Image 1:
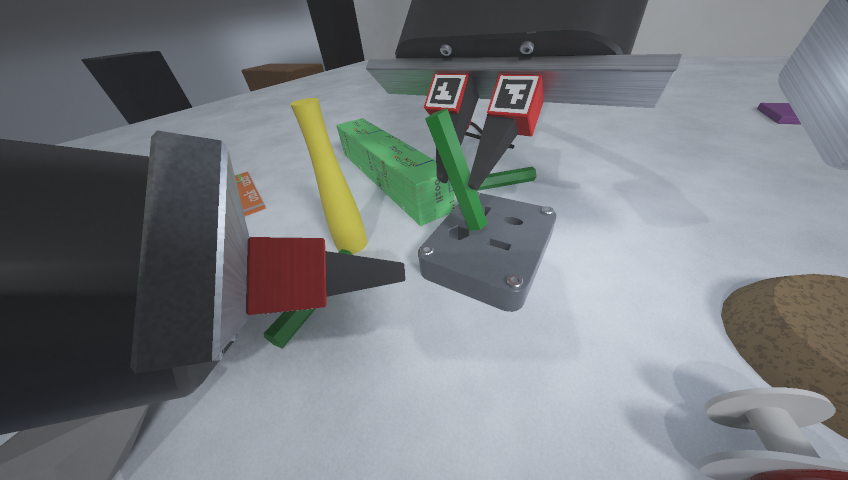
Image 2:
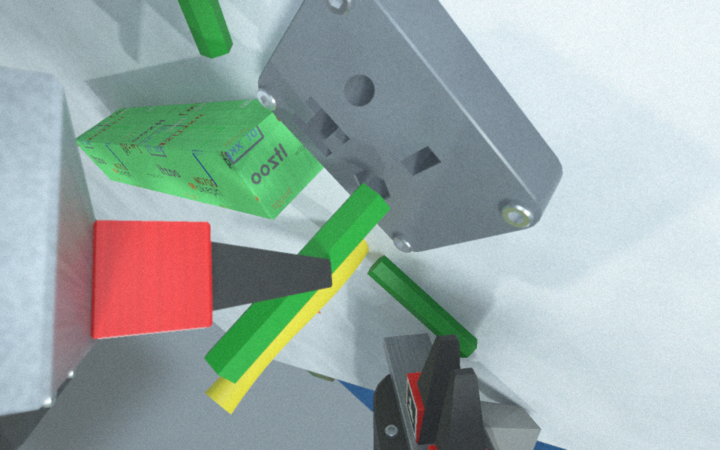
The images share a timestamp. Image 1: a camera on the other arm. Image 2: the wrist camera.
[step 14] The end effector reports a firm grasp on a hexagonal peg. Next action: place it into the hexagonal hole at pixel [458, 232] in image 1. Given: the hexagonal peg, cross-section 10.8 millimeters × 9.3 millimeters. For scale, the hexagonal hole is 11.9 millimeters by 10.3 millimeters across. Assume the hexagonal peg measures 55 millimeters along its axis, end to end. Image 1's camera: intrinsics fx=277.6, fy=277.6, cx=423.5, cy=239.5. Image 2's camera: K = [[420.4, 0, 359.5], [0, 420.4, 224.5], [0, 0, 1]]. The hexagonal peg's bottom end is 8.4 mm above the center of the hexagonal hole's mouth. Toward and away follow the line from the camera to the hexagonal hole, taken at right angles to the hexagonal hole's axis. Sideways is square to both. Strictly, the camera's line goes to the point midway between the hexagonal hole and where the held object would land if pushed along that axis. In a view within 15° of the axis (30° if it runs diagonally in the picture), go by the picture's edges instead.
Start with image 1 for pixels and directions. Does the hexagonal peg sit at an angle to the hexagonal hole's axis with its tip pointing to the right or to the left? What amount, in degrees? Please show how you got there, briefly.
Tip at [477, 224]
50 mm back along its center line: [440, 126]
If it were straight, that would be at [482, 120]
The difference has a component of 42.0 px to the left
At about 2.54 px/mm, that's 42.0 / 2.54 = 16.5 mm
Its back end leans asin(16.5 / 50) = 19° that way, so its tip points to the right
Answer: 19° right

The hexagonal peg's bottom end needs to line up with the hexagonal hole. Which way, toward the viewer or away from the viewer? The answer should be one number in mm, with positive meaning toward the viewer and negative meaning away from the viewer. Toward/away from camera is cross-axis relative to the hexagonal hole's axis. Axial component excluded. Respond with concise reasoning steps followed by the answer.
Image 1: tip at [477, 224], hexagonal hole at [458, 232]
Image 2: tip at [374, 196], hexagonal hole at [372, 186]
Let g be the gap along the axis, d the offset away from image 1's camera, and s the offset to the right in image 1
s ≈ 9.5 mm
In image 1 it looks 3.7 mm out along the axis: 0.78 g + 0.63 d - 0.03 s = 3.7
In image 2 it looks 2.3 mm across the axis (right is positive): -0.98 d - 0.19 s = 2.3
Solving: g = 8.5 mm, d = -4.2 mm
Answer: -4.2

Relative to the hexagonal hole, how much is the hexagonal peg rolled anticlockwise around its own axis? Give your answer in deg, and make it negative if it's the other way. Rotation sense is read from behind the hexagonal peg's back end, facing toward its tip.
+8

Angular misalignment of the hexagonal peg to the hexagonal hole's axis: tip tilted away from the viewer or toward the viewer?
toward

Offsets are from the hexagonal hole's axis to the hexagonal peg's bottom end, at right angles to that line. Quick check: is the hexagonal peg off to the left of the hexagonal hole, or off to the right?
It's off to the right.

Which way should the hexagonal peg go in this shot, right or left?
It should go left.

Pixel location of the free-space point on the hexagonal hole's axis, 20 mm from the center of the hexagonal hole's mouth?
[458, 200]

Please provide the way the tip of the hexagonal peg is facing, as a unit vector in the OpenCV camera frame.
[0.40, 0.78, 0.48]

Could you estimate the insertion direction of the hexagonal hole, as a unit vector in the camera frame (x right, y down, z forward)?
[0.09, 0.76, 0.64]

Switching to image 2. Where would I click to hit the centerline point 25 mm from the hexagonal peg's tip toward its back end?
[308, 271]

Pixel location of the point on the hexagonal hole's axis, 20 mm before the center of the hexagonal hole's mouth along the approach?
[330, 235]

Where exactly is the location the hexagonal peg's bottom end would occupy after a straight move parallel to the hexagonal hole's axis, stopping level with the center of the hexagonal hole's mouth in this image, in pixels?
[392, 175]

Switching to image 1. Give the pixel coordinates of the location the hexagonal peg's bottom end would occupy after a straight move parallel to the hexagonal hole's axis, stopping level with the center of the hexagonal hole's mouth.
[476, 237]
